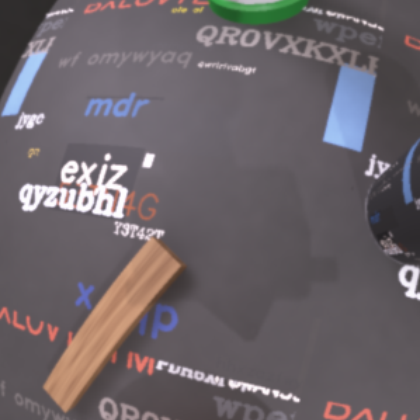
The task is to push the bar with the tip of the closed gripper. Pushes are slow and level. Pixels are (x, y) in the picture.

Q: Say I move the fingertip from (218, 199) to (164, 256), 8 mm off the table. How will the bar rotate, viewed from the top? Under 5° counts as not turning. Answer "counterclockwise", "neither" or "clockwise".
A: neither
